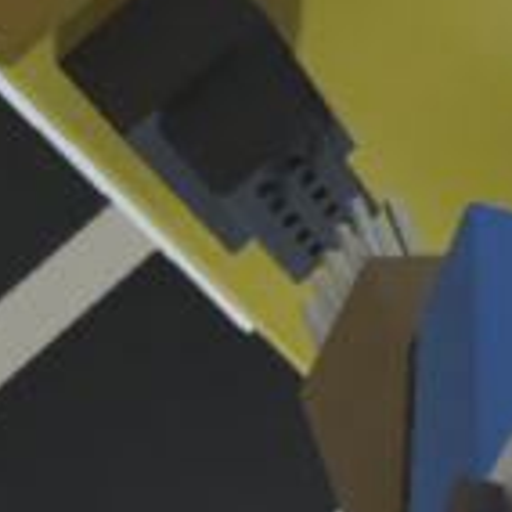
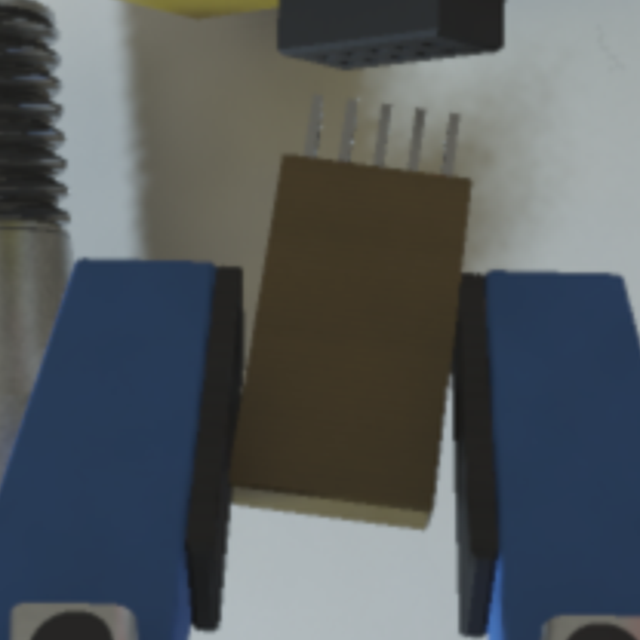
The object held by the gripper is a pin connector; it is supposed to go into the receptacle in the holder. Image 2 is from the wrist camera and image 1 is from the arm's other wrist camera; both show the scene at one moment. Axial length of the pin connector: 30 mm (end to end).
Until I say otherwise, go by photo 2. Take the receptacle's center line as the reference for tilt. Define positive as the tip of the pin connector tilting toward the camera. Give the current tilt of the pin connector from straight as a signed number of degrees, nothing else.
-18

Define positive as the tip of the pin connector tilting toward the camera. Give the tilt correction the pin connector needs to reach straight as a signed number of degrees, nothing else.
18

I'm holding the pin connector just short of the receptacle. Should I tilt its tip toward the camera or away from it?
Toward the camera.

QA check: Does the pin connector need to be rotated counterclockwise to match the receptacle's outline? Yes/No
Yes

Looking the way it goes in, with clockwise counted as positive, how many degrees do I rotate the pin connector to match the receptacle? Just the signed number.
-41

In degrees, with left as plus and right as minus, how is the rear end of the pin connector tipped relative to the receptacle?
+6°
